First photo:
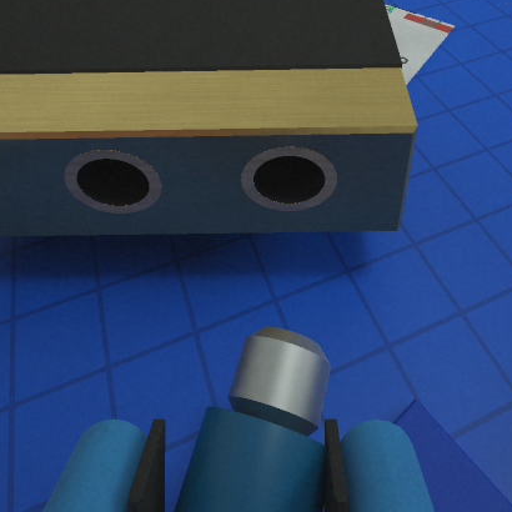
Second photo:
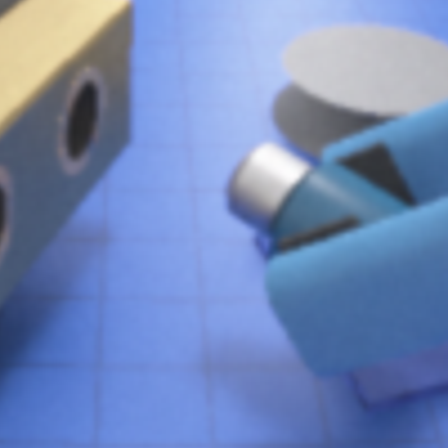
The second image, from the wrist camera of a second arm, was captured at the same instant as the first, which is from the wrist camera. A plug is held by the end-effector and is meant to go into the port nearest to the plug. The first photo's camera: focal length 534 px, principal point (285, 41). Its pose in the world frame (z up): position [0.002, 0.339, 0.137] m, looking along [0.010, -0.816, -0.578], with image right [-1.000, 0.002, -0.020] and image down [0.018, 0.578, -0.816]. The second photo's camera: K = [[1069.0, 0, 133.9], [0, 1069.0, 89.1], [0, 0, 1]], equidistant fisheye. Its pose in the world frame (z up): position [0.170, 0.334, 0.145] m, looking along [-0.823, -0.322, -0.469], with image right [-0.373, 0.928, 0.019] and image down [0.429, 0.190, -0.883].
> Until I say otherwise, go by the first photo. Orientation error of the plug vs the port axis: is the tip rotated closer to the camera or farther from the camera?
closer

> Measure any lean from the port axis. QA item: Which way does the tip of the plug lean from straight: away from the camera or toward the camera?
The tip leans 13° toward the camera.

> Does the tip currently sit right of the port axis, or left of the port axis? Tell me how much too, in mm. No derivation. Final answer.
0 mm

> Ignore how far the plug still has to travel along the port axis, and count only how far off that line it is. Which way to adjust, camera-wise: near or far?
Near.

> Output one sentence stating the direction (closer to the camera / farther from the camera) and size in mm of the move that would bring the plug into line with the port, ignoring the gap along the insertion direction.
Move it 4 mm closer to the camera.

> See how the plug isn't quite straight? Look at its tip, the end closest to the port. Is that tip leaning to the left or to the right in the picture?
Right

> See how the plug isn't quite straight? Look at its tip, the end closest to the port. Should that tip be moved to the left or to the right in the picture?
Left
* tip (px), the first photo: (290, 339)
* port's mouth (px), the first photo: (289, 180)
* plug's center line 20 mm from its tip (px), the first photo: (257, 475)
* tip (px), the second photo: (242, 172)
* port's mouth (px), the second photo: (82, 120)
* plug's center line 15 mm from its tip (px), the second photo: (306, 213)
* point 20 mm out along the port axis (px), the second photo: (177, 141)
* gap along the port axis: 33 mm
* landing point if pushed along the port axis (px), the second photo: (82, 137)
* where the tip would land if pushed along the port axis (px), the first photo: (289, 191)

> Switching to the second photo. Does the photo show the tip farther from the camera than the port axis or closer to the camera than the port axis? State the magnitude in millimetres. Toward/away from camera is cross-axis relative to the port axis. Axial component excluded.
farther, 2 mm

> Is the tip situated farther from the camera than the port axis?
yes

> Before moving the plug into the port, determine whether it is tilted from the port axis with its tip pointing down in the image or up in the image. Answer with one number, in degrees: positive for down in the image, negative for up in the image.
-19
